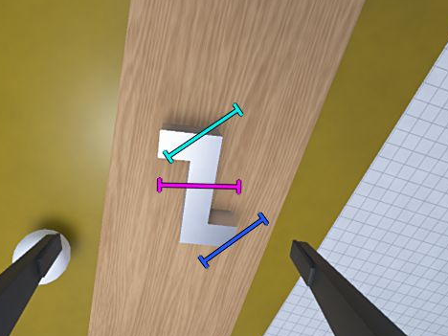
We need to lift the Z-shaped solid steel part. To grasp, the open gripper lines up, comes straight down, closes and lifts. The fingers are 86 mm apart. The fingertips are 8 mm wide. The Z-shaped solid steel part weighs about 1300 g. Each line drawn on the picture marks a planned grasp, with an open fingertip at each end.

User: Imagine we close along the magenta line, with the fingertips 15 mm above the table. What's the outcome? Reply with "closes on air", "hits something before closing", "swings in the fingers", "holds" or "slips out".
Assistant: holds
